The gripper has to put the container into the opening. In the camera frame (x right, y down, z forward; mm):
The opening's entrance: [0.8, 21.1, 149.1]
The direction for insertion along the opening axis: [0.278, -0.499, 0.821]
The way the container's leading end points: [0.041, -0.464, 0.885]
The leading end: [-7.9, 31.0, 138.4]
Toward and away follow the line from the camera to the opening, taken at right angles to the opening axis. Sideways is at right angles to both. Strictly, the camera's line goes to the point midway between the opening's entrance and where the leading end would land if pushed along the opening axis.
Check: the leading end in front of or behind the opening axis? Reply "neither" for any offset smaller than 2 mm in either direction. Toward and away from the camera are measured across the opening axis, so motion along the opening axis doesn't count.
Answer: behind
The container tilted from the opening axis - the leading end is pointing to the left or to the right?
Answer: left
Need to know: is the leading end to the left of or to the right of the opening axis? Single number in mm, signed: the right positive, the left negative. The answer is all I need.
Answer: -3.2
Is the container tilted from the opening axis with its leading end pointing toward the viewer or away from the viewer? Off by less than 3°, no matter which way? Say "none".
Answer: away
